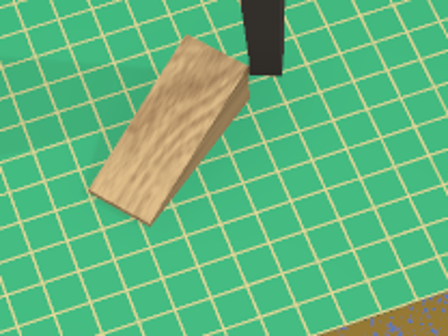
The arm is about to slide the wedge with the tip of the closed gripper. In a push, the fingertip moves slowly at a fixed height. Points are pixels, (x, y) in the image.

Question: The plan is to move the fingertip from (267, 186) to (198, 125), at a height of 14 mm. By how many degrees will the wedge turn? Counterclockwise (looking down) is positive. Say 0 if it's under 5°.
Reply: 0
